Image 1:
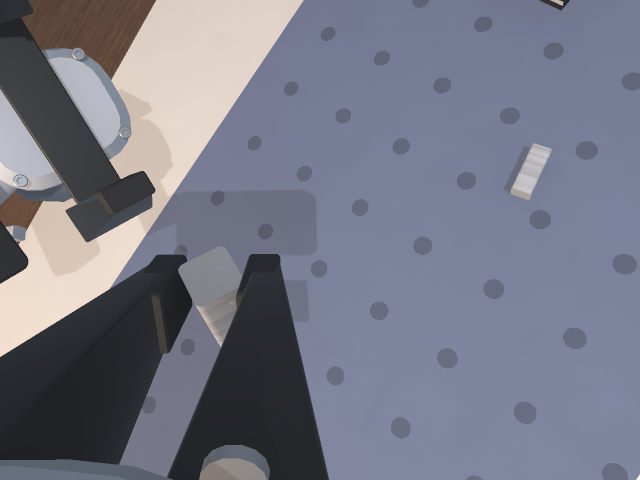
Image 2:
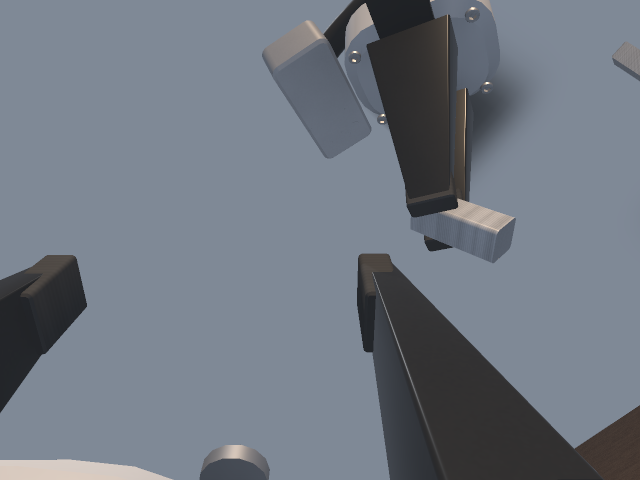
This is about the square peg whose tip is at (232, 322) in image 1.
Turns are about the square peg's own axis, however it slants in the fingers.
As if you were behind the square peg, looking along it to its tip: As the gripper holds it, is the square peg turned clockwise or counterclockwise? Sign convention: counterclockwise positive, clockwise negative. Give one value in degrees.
+30.8

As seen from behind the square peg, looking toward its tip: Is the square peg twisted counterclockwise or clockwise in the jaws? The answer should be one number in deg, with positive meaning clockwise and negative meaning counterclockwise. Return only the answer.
-30.8

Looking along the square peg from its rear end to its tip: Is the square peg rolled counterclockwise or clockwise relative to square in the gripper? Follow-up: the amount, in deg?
Counterclockwise, 30.8 degrees
